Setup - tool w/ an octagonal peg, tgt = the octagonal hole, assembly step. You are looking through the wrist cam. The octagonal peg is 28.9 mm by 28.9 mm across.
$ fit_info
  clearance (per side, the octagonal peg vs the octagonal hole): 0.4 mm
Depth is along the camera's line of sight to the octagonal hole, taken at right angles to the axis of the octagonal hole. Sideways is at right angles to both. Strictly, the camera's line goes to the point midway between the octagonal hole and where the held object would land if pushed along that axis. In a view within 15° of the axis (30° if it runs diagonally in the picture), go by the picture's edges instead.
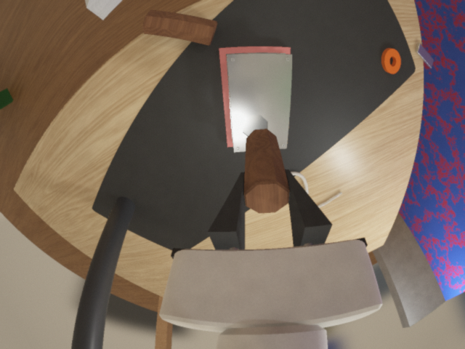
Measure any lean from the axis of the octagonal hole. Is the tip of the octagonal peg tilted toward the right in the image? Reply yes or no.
yes
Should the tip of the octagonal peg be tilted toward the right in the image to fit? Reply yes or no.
no
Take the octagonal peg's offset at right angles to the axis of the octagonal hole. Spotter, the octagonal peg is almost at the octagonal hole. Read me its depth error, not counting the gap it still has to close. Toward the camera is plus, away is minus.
+3.1 mm
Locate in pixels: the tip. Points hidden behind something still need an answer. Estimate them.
(261, 142)
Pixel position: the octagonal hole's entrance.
(255, 127)
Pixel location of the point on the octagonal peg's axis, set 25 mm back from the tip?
(263, 156)
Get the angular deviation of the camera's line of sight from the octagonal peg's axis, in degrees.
29
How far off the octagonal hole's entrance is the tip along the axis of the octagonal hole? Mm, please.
Can't tell exactly at this size: probably 35 to 58 mm. A closer look would help.
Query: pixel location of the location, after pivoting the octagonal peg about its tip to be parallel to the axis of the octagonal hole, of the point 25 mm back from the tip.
(266, 156)
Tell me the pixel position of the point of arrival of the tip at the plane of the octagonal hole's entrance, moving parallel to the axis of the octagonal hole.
(254, 124)
